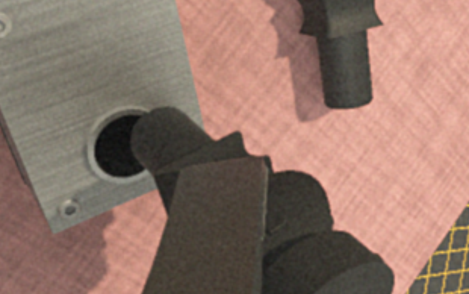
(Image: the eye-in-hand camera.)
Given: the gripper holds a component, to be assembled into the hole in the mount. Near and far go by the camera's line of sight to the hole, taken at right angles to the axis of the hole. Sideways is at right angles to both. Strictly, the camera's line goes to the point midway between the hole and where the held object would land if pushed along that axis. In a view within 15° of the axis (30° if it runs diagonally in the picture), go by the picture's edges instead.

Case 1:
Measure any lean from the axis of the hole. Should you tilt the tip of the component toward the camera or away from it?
away

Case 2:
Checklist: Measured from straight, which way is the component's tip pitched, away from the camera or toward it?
The tip is pitched 3.8° toward the camera.

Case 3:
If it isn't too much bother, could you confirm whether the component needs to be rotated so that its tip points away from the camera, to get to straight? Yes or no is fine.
Yes

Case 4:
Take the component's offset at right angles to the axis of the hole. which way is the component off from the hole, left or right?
right
